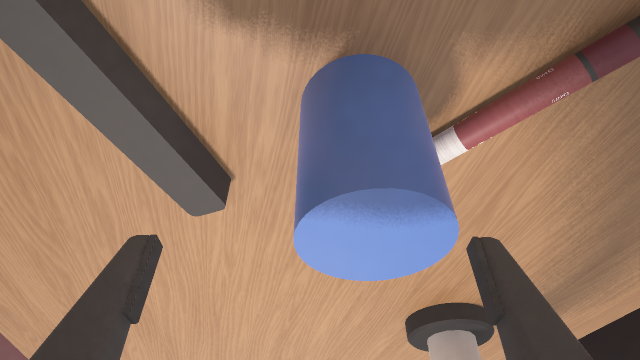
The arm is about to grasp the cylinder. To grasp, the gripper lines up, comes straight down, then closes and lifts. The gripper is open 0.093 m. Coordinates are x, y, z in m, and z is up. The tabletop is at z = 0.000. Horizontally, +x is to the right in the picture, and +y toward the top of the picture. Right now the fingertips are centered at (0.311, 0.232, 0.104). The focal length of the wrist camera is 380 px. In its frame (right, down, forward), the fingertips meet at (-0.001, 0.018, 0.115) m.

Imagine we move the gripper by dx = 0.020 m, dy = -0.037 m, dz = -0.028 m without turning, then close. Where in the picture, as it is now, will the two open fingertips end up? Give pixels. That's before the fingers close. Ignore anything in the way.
(252, 233) and (472, 235)

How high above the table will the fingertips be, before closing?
0.077 m

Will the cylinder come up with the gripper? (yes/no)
yes

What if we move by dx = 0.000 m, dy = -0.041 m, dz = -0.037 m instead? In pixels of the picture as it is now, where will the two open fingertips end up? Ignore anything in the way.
(212, 221) and (420, 223)

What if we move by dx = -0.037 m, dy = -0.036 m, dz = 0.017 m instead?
(71, 343) and (344, 344)
